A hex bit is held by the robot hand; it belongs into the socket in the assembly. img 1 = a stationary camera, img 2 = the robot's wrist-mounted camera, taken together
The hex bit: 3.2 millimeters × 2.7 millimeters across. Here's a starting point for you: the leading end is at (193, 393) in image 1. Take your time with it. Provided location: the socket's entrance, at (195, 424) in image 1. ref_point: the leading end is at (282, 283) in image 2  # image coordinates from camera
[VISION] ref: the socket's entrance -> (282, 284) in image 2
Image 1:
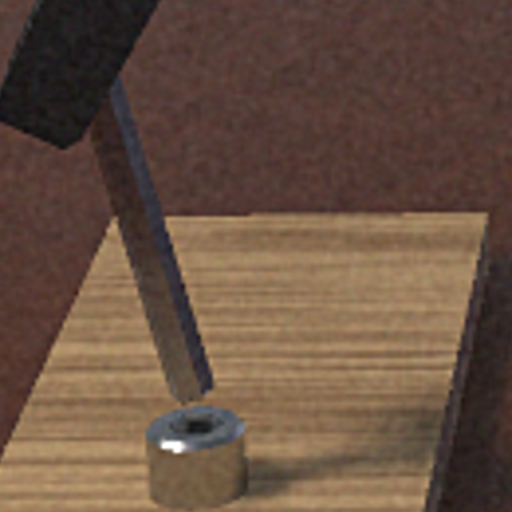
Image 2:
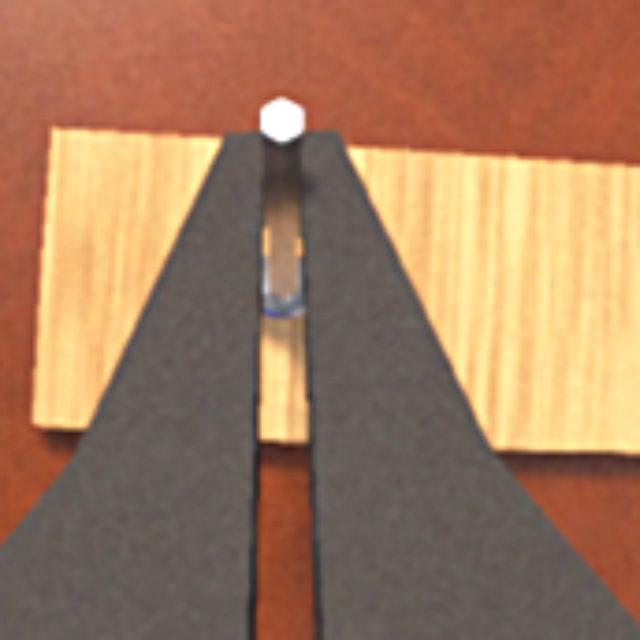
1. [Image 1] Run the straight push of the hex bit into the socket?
No. Swing the hex bit's rear end 13.2° to the right and 2.0° further from the camera, pivoting on its leading end. Turn it 3.2° clockwise, as seen from its rear end. Then push it straight in.
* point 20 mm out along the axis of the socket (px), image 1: (182, 148)
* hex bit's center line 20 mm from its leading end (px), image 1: (113, 132)
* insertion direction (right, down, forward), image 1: [0.02, 0.98, 0.19]
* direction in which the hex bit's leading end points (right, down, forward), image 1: [0.24, 0.94, 0.25]
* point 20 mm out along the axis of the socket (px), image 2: (296, 277)
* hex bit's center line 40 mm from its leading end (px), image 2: (282, 136)
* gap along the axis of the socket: 2.3 mm
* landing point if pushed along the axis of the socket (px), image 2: (281, 284)
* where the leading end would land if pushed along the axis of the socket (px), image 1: (195, 424)
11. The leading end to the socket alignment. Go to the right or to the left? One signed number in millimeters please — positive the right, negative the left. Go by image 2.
0.1
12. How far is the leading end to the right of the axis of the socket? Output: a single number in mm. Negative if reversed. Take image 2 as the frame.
-0.1
